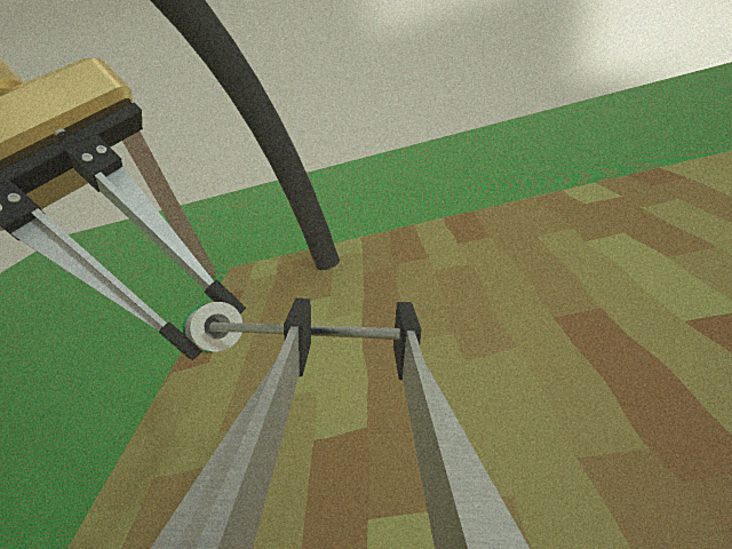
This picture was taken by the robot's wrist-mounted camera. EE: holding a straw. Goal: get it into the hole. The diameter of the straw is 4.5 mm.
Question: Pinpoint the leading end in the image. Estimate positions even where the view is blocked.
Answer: [213, 326]
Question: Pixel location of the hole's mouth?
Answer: [217, 326]
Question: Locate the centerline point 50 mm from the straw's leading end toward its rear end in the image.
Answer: [295, 329]
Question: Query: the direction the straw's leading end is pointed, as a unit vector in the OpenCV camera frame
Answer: [-0.90, 0.03, 0.43]
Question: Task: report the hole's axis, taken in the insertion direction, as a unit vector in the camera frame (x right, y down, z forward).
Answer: [-0.50, 0.16, 0.85]
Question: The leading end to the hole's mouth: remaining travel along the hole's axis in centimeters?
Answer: Can't tell exactly from nearly end-on: probably 0.90 to 3.10 cm. A look from the side would help.
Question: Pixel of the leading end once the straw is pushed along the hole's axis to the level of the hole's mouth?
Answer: [209, 327]
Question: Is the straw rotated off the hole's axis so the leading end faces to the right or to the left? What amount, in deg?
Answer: Left, 34°
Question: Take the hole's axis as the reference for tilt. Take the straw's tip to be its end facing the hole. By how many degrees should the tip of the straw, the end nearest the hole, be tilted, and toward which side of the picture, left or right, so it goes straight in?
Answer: 34° to the right
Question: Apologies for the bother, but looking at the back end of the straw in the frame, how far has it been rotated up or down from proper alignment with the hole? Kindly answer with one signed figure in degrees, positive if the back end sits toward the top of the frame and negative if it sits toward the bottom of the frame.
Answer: -3°
